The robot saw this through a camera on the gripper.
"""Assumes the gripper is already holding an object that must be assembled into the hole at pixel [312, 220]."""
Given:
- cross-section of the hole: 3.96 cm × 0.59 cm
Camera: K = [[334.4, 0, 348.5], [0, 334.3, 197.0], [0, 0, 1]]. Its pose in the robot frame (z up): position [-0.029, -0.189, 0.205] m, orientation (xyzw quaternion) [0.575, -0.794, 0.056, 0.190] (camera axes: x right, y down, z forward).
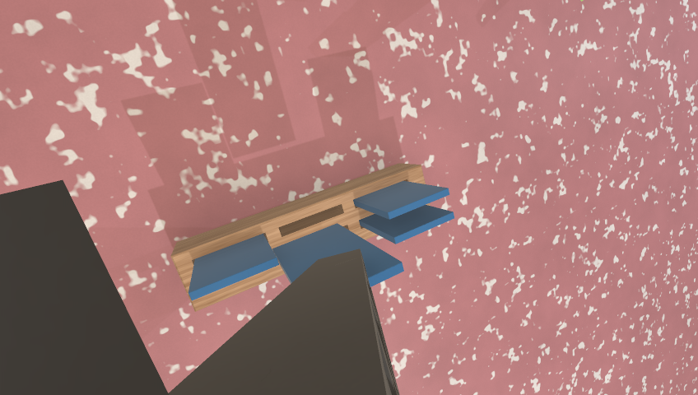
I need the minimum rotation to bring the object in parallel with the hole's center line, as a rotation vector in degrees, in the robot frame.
[0, 0, 0]

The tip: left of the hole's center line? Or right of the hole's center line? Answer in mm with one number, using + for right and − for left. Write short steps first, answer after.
Tip at (306, 238), hole at (312, 220)
Gap along the axis ≈ 14.5 mm
Pushed straight in, it lands at (300, 232)
Its miss has a component of 12.2 px left
Scale that way ≈ 1.68 px/mm
Offset = 12.2 / 1.68 = 7.3 mm
So: -7.3

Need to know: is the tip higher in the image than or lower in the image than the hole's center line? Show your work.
Tip at (306, 238), hole at (312, 220)
Gap along the axis ≈ 14.5 mm
Pushed straight in, it lands at (300, 232)
Its miss has a component of 11.5 px down in the image
Scale that way ≈ 1.68 px/mm
Offset = 11.5 / 1.68 = 6.8 mm
So: Lower

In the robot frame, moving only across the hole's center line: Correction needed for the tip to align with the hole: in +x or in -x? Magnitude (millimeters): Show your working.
Move right ≈ 7.2 mm, along [-0.29, -0.96, 0.00]
Move down in the image ≈ -6.8 mm, along [-0.96, 0.29, 0.00]
x: 7.2 × -0.29 + -6.8 × -0.96 = 4.4 mm
So: 4.4 mm +x

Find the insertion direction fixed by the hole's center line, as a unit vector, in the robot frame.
[0.00, 0.00, -1.00]

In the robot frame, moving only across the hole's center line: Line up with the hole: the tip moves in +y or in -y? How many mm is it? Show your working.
Move right ≈ 7.2 mm, along [-0.29, -0.96, 0.00]
Move down in the image ≈ -6.8 mm, along [-0.96, 0.29, 0.00]
y: 7.2 × -0.96 + -6.8 × 0.29 = -8.9 mm
So: 8.9 mm -y
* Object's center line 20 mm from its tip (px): (317, 248)
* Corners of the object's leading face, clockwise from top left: (272, 248), (337, 223), (338, 229), (274, 255)
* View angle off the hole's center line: 19°
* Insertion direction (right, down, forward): [-0.37, -0.13, 0.92]
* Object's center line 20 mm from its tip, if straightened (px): (317, 248)
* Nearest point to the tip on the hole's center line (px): (319, 225)
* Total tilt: 0°
